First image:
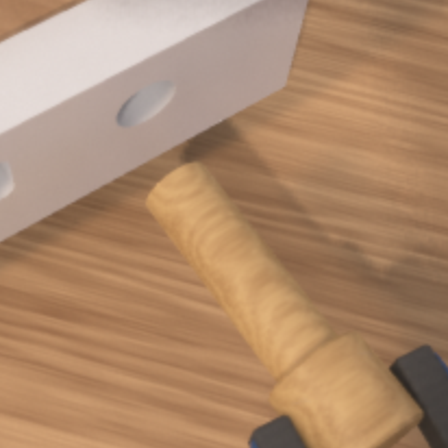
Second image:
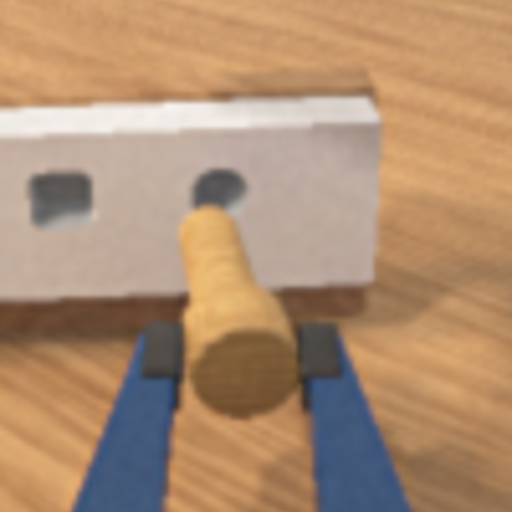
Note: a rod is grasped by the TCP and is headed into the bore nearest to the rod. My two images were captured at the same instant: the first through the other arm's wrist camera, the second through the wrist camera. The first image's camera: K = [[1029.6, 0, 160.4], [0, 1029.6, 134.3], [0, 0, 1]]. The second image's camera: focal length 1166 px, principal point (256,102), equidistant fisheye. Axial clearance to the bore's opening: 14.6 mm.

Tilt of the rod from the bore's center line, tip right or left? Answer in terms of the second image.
left

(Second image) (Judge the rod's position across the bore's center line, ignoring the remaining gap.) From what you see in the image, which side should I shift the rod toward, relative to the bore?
The right

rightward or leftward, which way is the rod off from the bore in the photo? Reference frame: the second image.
leftward

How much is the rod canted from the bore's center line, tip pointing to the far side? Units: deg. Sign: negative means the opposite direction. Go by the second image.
3

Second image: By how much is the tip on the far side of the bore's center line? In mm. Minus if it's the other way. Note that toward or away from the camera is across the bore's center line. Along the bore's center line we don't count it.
0.5
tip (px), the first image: (175,186)
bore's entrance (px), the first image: (146,104)
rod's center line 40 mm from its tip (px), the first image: (334,393)
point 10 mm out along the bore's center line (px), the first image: (178,150)
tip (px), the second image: (208,234)
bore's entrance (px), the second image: (220,194)
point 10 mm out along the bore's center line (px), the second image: (224,217)
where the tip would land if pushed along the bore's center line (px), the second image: (202,200)
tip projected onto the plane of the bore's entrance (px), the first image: (127,117)
